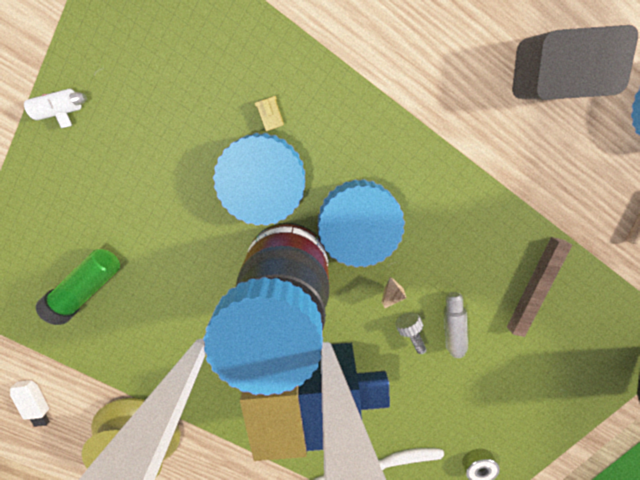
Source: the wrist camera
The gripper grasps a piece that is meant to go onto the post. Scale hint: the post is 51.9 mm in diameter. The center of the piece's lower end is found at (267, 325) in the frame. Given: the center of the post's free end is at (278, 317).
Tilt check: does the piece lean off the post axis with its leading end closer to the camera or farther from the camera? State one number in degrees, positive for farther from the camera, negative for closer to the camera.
-0.2
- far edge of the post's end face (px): (271, 354)
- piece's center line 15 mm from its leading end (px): (264, 343)
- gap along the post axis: 8 mm
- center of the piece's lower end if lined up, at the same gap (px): (277, 326)
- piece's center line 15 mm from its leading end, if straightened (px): (264, 343)
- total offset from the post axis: 5 mm
